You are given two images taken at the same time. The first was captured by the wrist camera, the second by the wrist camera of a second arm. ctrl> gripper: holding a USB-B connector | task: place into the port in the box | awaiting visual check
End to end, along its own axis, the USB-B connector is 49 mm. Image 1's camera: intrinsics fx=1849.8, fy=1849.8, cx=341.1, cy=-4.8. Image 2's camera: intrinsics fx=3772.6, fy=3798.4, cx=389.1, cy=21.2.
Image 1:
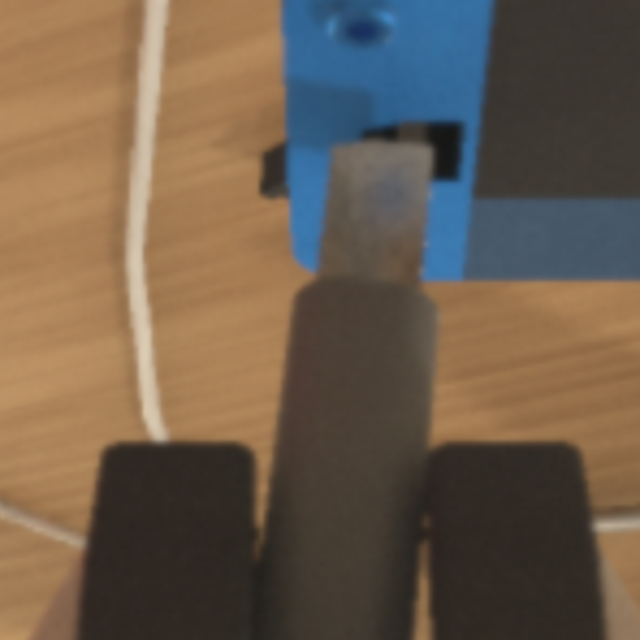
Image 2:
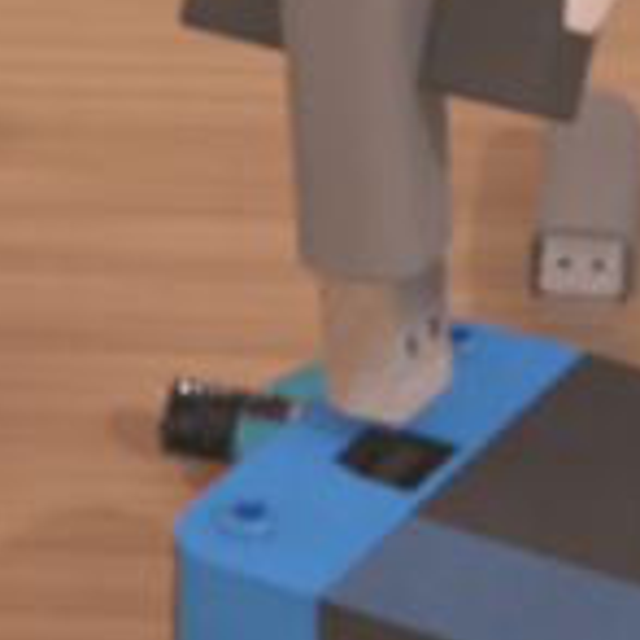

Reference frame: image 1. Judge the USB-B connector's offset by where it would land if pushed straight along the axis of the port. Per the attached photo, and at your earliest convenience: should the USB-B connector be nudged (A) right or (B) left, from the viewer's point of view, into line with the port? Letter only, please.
A

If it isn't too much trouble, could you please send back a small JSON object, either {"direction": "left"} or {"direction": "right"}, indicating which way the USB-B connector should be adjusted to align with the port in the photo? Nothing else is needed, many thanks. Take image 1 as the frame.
{"direction": "right"}

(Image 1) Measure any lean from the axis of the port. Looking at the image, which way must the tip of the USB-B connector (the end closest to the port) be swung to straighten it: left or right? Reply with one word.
left

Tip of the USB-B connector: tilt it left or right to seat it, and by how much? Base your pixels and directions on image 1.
Left by 6°

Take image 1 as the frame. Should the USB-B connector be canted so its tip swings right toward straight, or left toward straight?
Left

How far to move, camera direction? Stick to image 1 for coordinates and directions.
3 mm away from the camera.
